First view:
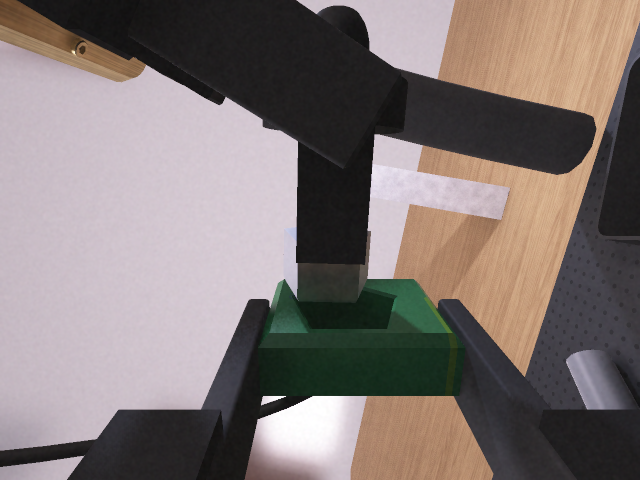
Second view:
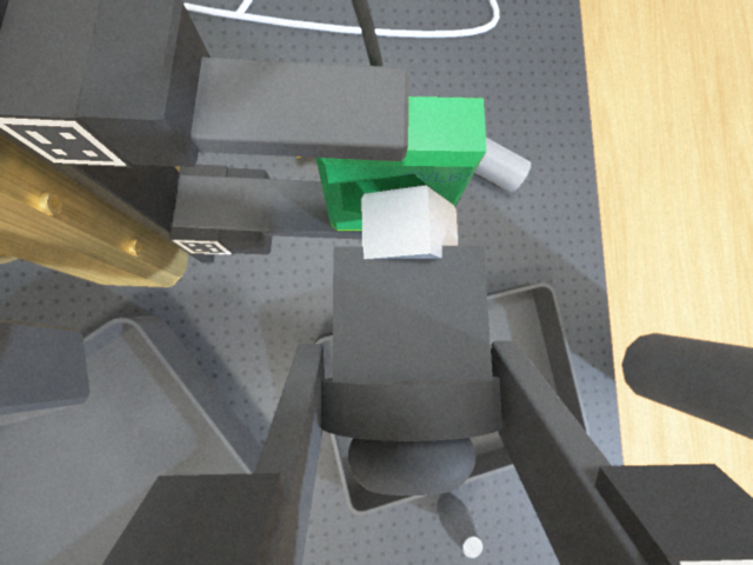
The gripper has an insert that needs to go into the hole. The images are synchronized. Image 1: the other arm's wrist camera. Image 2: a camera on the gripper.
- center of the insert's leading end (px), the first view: (325, 286)
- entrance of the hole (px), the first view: (345, 303)
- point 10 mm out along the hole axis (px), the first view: (346, 270)
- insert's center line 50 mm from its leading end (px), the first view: (333, 104)
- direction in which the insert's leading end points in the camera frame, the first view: [-0.03, 0.97, 0.26]
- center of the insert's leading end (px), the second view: (404, 205)
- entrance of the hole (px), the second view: (388, 201)
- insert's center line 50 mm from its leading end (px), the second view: (410, 404)
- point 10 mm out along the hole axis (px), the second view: (388, 235)
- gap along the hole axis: 0.0036 m
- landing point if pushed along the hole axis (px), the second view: (404, 192)
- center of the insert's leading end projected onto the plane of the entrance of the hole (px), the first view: (325, 297)
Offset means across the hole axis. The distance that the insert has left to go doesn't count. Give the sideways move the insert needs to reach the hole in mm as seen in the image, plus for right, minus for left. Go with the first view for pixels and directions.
+5.9 mm
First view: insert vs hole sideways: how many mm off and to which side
5.9 mm, left
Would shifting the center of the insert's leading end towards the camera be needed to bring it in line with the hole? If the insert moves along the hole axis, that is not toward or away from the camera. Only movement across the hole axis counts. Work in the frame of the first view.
yes
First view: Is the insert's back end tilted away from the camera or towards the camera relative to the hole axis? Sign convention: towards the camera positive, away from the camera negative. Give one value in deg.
-1
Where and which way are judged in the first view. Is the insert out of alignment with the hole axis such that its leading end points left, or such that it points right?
left
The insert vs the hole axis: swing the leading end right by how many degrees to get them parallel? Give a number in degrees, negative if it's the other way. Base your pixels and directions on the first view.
2
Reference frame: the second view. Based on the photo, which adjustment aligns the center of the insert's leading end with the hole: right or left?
left
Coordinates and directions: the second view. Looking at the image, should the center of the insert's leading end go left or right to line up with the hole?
left
